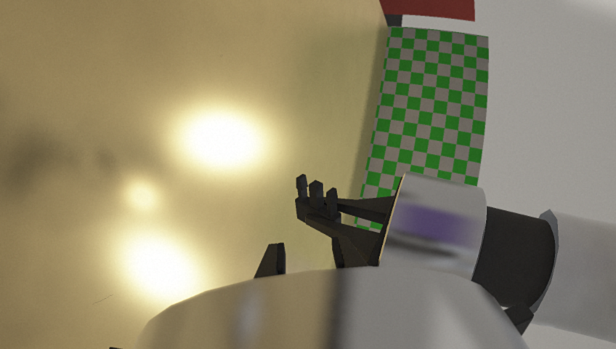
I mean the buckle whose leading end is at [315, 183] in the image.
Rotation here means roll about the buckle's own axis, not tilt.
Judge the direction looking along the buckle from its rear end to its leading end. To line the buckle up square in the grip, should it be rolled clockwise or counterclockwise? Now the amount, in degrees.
clockwise, 16 degrees

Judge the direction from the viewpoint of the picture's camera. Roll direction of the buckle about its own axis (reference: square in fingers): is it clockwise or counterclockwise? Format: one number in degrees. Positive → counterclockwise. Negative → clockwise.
-16
